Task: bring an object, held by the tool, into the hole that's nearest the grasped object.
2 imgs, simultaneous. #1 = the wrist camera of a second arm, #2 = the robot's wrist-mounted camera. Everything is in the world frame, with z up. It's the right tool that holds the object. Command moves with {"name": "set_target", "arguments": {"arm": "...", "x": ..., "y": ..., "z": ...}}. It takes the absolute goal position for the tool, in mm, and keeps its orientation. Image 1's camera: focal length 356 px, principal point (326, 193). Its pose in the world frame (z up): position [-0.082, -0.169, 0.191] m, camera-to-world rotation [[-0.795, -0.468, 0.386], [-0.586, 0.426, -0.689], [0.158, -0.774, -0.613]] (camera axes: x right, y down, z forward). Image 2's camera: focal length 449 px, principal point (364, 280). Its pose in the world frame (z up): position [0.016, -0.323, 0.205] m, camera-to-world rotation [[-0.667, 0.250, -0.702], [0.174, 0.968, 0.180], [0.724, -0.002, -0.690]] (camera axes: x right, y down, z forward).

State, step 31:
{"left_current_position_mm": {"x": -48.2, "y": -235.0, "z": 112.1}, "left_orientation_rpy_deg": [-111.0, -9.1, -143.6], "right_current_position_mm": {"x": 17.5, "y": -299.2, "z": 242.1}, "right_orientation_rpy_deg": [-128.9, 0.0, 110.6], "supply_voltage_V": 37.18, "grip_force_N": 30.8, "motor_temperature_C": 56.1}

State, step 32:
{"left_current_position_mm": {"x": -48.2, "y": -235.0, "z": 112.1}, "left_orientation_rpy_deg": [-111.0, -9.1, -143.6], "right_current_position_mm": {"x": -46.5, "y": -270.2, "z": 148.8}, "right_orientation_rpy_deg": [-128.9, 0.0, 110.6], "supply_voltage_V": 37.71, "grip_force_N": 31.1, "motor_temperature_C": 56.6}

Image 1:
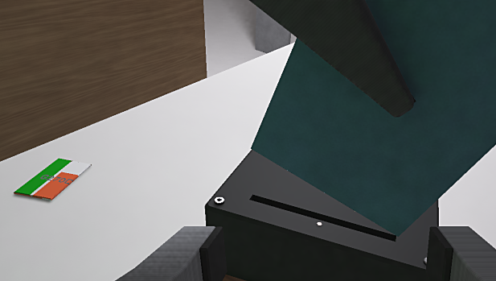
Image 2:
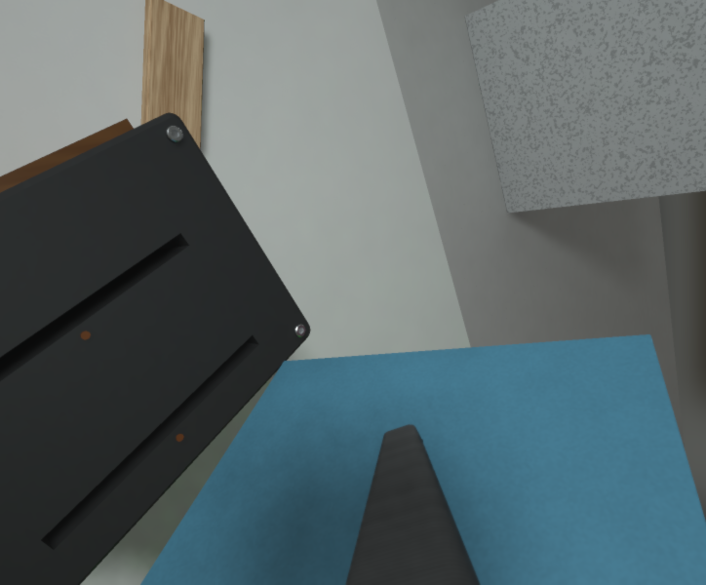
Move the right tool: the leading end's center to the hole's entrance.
{"name": "set_target", "arguments": {"arm": "right", "x": -43.1, "y": -276.8, "z": 128.0}}
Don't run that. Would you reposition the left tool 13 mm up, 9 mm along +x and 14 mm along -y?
{"name": "set_target", "arguments": {"arm": "left", "x": -39.2, "y": -249.0, "z": 125.1}}
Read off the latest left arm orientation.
[-111.0, -9.1, -143.6]
